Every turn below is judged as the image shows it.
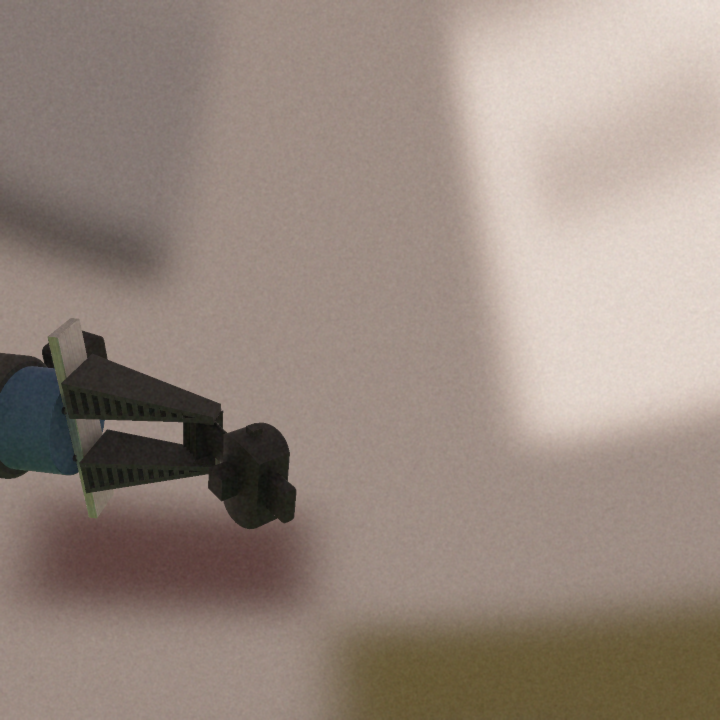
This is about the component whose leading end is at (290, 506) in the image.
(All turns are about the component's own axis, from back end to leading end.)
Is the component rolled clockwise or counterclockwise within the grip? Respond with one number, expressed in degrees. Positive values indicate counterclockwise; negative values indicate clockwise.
-6
